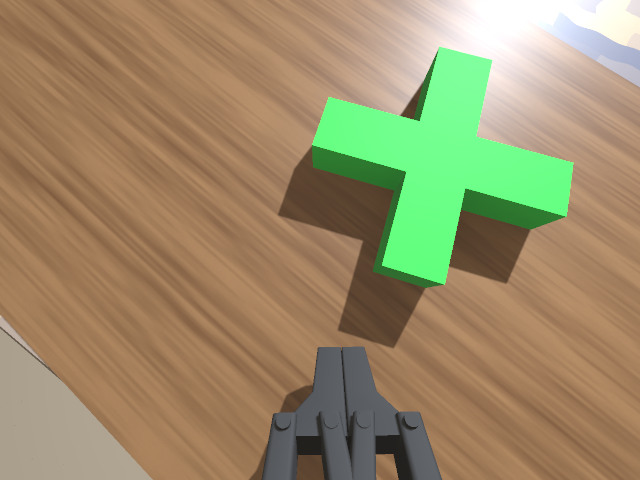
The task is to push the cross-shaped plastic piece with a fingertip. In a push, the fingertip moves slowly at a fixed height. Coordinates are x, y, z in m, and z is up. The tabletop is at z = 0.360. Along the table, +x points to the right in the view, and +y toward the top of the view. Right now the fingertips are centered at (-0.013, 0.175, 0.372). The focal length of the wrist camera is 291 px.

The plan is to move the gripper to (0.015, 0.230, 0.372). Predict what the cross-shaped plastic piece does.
It slides along with almost no turn.

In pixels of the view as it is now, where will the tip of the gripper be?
(401, 227)
